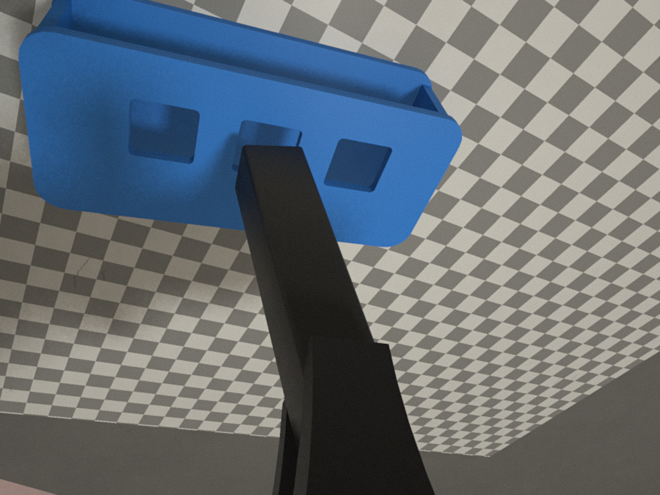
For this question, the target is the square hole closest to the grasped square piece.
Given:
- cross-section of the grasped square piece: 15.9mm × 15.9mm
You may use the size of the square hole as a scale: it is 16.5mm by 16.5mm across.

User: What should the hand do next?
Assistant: Tilt the grasped square piece's tail end 8 degrees to the left and 8 degrees nearer to the camera, pivoting on its tip. Twist it 3 degrees clockwise, as seen from its tail end. Shift the grasped square piece 0.9 mm nearer to the camera. Then push it straight in.
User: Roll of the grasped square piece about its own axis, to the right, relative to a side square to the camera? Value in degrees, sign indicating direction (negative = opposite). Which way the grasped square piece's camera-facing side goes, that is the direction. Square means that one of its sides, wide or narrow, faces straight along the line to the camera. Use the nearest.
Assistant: 23
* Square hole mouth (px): (266, 151)
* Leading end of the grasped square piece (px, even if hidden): (267, 166)
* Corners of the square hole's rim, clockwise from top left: (241, 118), (303, 130), (288, 179), (231, 170)
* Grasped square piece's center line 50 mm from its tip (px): (316, 330)
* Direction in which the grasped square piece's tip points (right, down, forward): [-0.28, -0.78, 0.57]
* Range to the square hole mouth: 13.6 cm
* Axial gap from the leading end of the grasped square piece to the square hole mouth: 5.7 mm
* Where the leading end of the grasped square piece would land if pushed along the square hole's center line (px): (266, 154)
